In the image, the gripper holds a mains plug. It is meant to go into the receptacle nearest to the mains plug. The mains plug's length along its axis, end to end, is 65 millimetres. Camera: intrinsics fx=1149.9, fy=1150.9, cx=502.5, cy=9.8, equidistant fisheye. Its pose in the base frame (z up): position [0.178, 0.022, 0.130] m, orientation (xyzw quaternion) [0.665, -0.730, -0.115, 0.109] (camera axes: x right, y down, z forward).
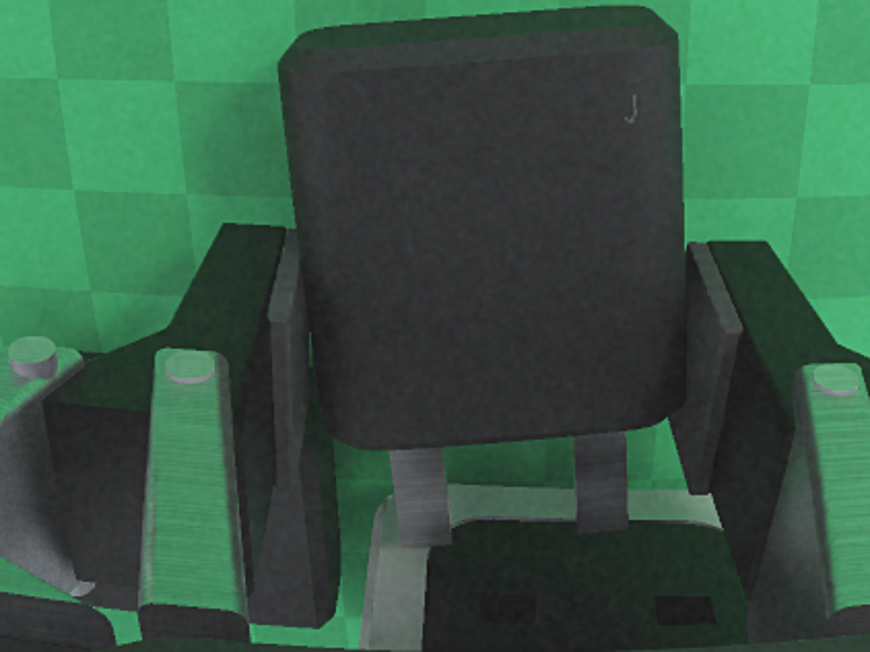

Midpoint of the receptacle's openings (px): (597, 610)
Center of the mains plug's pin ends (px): (514, 533)
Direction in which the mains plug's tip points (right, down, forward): [0.07, 0.98, 0.17]
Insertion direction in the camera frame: [-0.07, 0.95, 0.31]
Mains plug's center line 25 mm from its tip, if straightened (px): (530, 379)
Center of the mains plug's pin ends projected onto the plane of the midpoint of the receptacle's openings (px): (511, 563)
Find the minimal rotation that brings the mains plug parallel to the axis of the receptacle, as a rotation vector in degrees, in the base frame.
[-1, -8, -8]
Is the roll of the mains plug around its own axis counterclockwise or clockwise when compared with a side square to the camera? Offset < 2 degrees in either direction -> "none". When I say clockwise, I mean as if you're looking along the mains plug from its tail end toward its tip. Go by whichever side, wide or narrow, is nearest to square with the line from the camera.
none
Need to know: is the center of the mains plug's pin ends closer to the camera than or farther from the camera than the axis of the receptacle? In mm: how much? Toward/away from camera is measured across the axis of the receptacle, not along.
6.6 mm farther
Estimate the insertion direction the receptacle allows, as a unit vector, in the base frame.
[-0.99, 0.16, 0.00]
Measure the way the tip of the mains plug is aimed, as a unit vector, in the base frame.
[-0.99, 0.02, 0.15]
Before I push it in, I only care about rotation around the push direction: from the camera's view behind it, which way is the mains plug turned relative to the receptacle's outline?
Counterclockwise
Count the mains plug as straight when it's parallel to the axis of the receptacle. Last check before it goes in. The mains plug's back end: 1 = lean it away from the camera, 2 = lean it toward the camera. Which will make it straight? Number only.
2
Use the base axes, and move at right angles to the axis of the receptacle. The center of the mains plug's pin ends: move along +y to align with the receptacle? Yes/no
No
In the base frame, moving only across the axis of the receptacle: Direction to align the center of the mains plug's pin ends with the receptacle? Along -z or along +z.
+z
